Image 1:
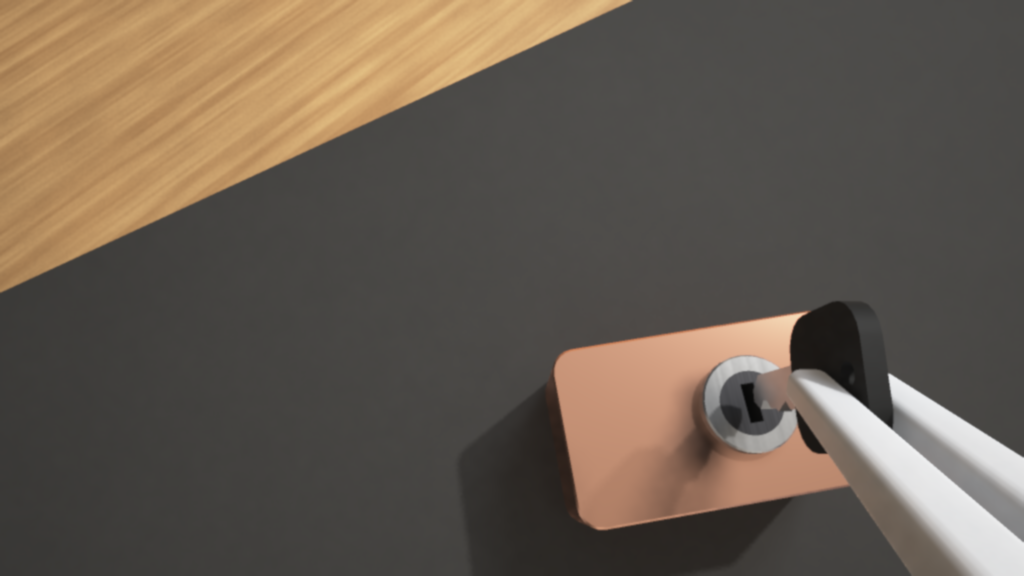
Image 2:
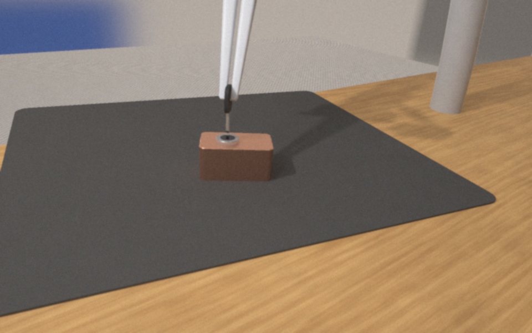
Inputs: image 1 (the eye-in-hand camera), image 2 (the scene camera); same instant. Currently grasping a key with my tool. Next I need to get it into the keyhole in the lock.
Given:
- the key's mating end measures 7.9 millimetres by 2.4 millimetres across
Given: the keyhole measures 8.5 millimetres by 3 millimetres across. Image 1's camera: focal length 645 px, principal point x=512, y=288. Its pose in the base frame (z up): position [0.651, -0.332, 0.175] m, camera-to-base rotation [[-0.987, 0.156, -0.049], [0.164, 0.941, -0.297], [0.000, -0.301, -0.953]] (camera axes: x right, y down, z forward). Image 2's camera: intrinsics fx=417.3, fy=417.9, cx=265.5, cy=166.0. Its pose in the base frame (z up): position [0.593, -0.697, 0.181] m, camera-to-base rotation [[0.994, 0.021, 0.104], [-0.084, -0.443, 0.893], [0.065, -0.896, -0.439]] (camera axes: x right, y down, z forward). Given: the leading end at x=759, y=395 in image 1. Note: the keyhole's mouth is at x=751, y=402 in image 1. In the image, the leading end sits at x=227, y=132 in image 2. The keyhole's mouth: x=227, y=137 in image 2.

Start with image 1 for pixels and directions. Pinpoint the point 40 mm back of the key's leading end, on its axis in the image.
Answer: x=864, y=372

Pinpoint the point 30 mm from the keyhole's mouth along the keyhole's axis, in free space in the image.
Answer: x=813, y=379

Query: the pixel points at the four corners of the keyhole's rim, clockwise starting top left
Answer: x=739, y=384, x=753, y=382, x=764, y=421, x=750, y=423

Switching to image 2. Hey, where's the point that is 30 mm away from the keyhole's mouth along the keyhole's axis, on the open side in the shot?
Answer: x=228, y=106

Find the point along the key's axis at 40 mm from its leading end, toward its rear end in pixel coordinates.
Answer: x=228, y=88

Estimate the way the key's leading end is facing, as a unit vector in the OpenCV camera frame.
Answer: [-0.05, 0.92, 0.39]

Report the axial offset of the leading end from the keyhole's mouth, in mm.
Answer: 5 mm

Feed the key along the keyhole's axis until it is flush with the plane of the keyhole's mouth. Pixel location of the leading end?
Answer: x=227, y=137

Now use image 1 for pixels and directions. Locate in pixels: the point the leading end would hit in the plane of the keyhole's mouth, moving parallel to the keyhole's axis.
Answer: x=750, y=399

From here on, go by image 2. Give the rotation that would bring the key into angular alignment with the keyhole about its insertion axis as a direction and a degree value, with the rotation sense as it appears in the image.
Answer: anticlockwise 9.4 deg

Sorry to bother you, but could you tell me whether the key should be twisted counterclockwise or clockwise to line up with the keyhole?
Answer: Counterclockwise

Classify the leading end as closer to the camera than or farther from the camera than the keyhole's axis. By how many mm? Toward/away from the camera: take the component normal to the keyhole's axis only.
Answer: Closer, 1 mm

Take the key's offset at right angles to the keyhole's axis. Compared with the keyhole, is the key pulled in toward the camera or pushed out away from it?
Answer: Pulled in

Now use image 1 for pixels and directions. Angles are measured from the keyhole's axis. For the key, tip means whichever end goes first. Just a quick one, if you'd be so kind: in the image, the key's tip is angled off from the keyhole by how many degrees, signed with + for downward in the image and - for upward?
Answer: -3.4°

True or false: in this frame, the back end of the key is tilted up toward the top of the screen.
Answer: False
